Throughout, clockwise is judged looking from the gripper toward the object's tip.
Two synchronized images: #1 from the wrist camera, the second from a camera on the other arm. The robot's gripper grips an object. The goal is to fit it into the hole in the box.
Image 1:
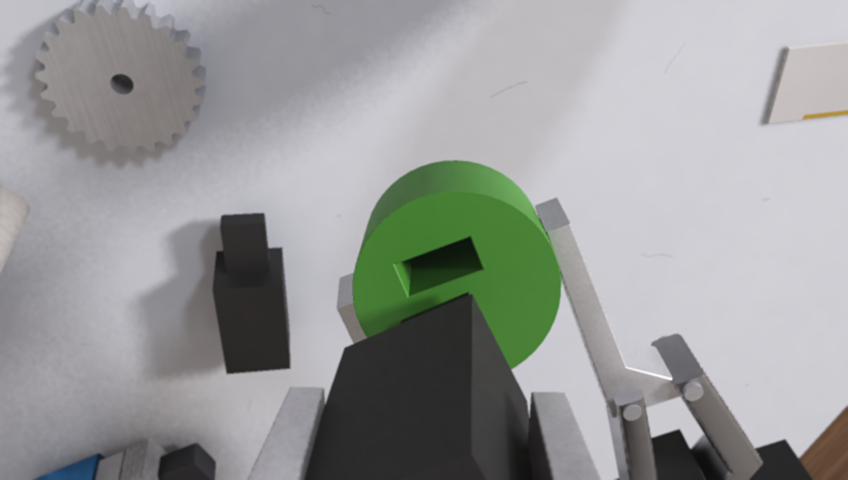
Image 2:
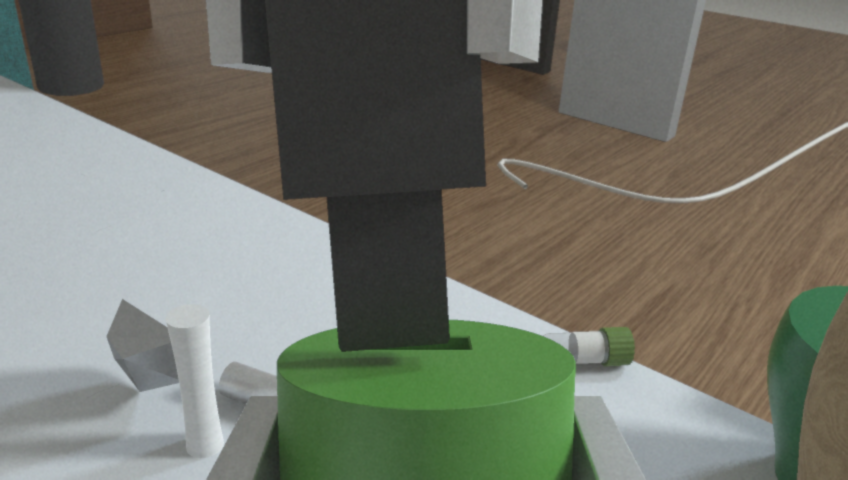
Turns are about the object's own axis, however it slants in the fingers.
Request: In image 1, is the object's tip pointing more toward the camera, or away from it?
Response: Away
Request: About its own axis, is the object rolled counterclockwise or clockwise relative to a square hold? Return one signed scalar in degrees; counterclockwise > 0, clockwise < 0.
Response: 27
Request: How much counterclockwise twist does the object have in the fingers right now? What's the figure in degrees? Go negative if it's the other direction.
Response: 27
